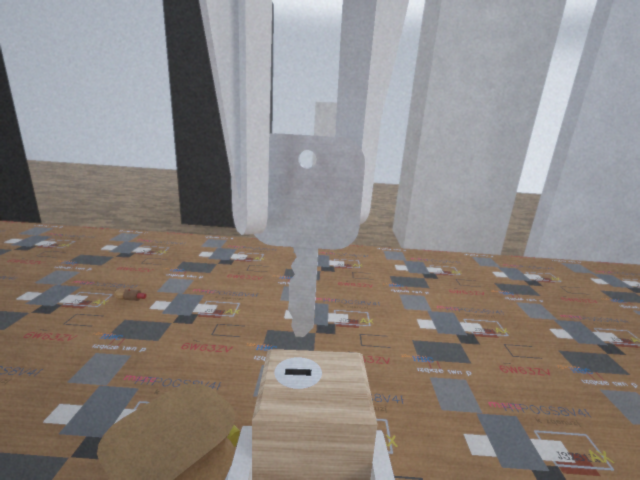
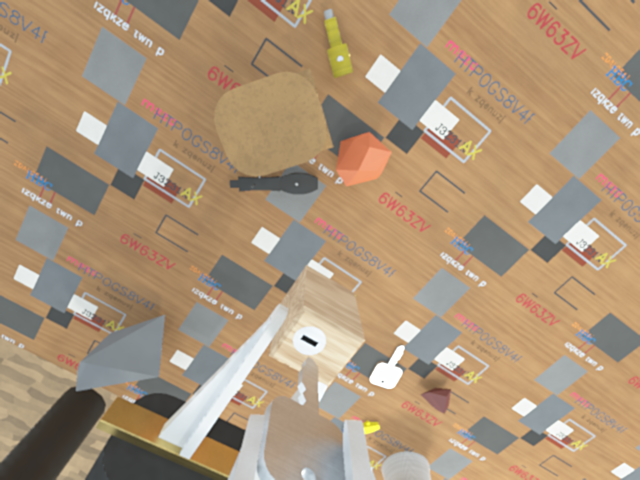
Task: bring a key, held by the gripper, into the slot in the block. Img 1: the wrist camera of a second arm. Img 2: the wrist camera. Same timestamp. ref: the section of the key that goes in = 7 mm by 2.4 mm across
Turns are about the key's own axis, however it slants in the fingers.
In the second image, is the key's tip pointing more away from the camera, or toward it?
away
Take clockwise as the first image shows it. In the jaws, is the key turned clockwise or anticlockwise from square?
clockwise
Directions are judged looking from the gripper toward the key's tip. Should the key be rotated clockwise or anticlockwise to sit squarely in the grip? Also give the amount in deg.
30.9° anticlockwise
